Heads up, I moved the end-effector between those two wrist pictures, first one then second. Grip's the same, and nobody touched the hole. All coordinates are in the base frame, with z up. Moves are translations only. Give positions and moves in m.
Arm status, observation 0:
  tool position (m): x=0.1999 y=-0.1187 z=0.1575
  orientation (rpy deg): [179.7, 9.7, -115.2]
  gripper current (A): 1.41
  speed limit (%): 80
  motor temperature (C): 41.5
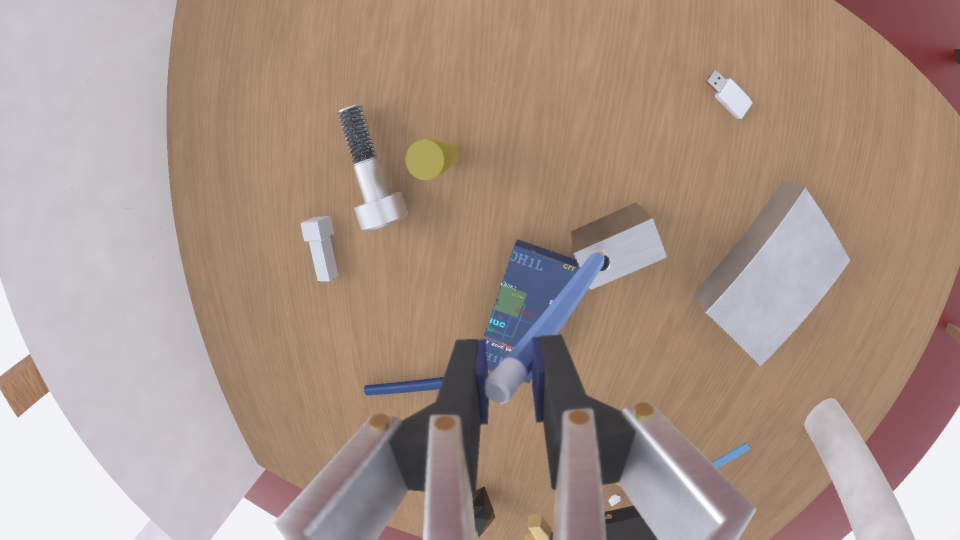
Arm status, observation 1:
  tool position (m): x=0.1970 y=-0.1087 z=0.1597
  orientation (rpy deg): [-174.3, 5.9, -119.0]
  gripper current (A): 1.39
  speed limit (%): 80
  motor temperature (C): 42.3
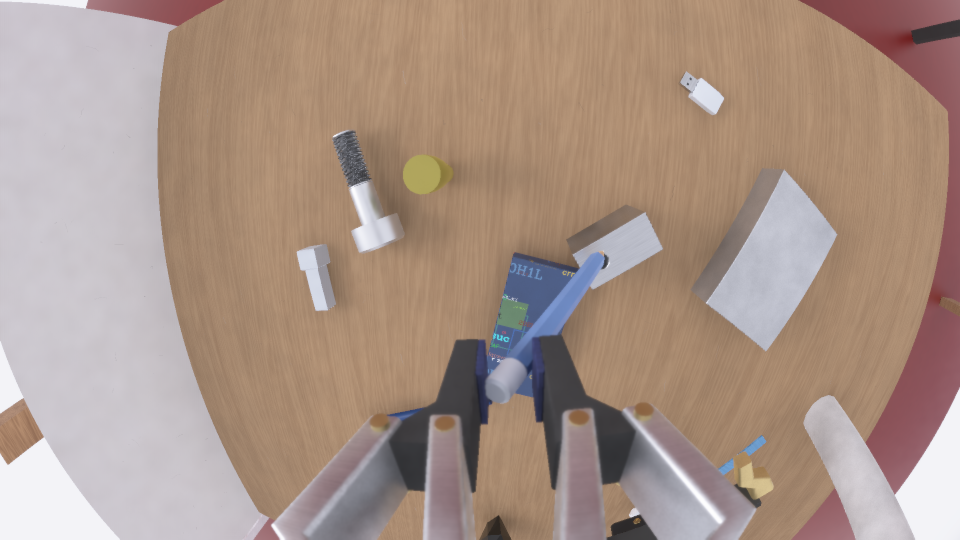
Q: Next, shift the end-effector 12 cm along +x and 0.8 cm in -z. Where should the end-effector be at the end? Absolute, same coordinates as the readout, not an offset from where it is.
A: x=0.3170 y=-0.1087 z=0.1517
